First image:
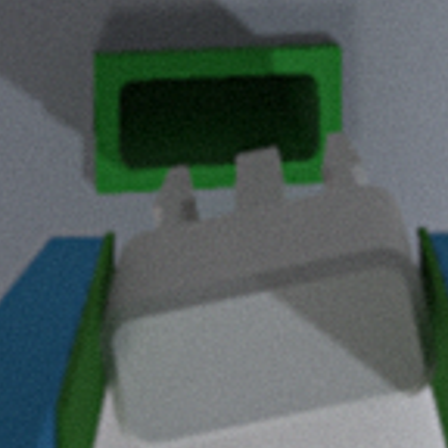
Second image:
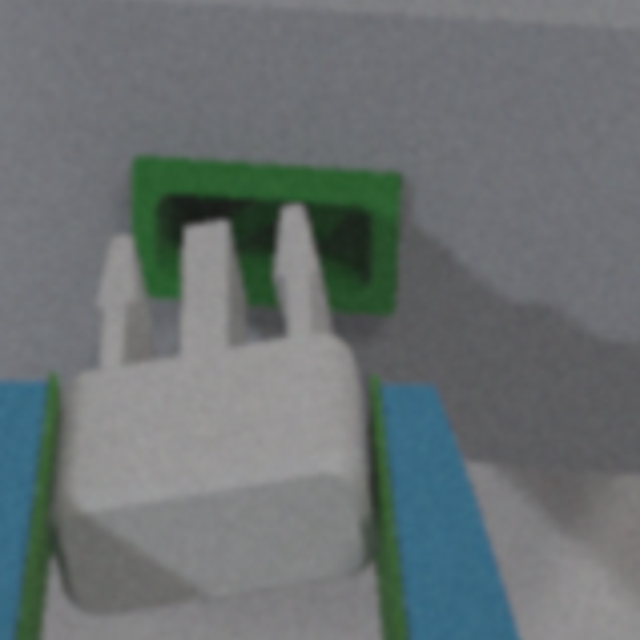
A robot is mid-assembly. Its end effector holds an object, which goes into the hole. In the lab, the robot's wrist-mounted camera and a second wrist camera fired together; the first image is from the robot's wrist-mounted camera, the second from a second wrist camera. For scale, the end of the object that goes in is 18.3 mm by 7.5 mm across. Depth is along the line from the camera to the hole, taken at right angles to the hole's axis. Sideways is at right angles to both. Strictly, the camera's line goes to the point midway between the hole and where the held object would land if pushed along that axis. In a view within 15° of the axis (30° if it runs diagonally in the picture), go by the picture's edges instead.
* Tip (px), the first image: [265, 190]
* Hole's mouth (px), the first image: [219, 120]
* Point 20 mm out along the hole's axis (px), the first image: [244, 181]
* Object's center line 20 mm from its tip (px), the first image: [266, 264]
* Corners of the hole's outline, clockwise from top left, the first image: [117, 79], [319, 71], [320, 161], [119, 170]
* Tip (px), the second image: [214, 259]
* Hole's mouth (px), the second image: [263, 242]
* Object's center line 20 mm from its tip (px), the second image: [213, 394]
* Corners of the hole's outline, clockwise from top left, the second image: [155, 191], [373, 206], [370, 293], [155, 277]
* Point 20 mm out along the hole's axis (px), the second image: [236, 363]
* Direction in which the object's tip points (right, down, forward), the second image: [0.00, -0.34, 0.94]
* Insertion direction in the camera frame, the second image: [0.13, -0.33, 0.94]
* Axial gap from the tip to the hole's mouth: 10 mm
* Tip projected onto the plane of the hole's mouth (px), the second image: [229, 201]
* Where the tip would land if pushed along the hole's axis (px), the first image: [251, 158]

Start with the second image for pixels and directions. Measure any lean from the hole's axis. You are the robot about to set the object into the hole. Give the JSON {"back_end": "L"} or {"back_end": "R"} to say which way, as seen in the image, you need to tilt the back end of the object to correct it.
{"back_end": "L"}

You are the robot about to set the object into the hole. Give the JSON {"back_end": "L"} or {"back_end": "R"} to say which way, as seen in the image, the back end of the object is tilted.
{"back_end": "R"}

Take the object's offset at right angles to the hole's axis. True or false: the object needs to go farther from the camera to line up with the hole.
True

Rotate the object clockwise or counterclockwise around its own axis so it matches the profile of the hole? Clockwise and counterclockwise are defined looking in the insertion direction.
Clockwise

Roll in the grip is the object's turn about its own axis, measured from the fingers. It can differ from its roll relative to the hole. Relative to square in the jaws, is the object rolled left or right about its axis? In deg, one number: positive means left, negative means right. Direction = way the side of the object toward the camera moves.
12

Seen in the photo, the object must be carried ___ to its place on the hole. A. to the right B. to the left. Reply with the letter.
A

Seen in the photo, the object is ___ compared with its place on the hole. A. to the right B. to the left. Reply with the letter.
B

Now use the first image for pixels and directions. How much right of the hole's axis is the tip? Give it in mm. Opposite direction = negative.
1

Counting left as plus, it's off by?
-1 mm
